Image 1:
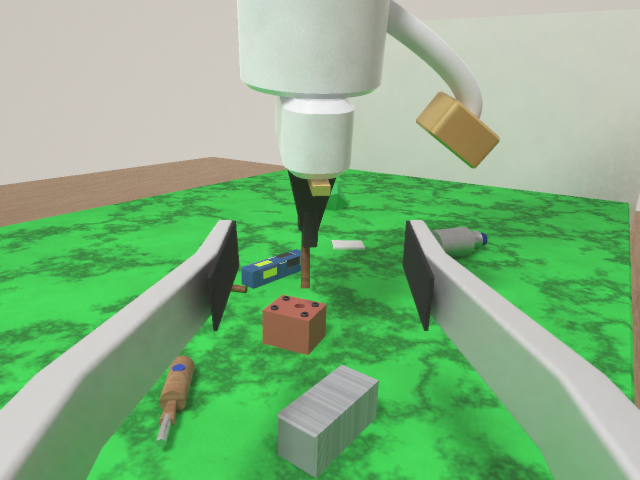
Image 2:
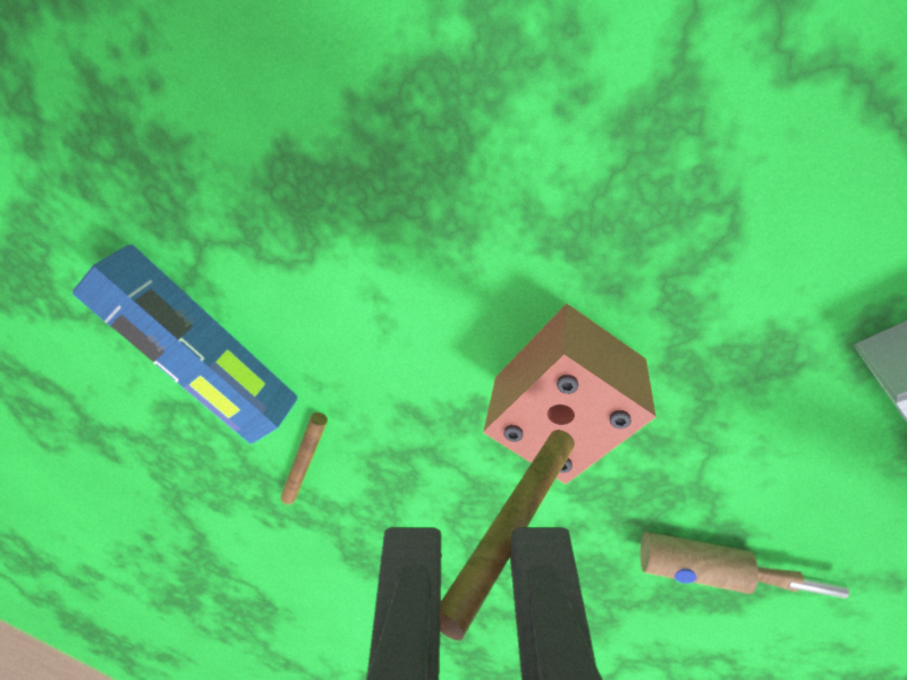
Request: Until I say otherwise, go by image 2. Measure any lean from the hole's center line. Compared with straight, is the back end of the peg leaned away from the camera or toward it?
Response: Toward the camera
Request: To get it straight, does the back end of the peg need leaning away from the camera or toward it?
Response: Away from the camera
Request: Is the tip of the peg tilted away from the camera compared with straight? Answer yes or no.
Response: yes
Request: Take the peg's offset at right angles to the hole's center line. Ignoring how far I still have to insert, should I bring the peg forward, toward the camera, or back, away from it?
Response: I should bring it back.
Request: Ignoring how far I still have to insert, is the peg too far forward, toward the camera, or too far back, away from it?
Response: It's too far forward.
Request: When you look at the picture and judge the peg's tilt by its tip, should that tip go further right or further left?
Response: The tip should go further left.
